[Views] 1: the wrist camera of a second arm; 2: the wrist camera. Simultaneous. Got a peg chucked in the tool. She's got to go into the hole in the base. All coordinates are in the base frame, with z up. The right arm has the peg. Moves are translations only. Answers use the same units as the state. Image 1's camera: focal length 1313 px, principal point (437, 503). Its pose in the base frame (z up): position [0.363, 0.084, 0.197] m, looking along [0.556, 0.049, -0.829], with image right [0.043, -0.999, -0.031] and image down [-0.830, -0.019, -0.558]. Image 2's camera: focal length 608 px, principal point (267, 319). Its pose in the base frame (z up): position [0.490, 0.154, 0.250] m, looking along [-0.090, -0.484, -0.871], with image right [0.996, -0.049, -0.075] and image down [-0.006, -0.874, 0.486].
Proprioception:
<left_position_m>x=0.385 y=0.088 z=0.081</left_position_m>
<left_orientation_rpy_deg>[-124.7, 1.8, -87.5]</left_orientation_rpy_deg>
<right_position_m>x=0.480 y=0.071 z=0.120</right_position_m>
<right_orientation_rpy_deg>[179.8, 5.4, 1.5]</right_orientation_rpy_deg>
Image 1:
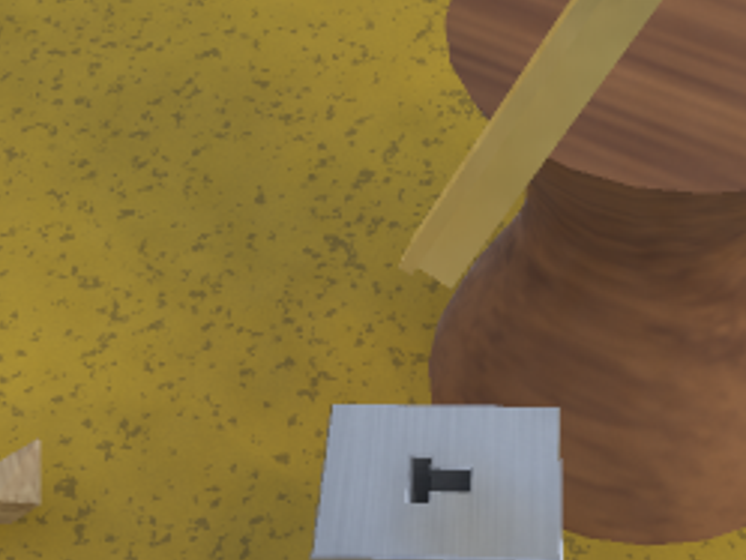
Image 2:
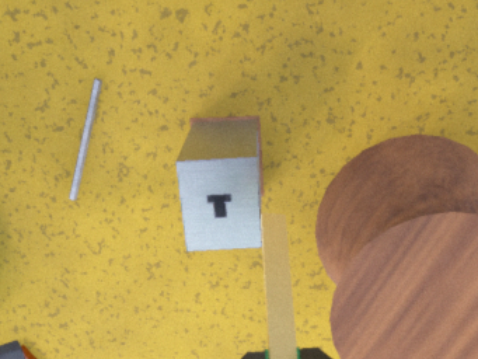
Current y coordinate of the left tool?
0.088
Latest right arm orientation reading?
[179.8, 5.4, 1.5]
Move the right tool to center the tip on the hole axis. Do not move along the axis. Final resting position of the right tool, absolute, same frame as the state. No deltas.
x=0.464 y=0.069 z=0.122
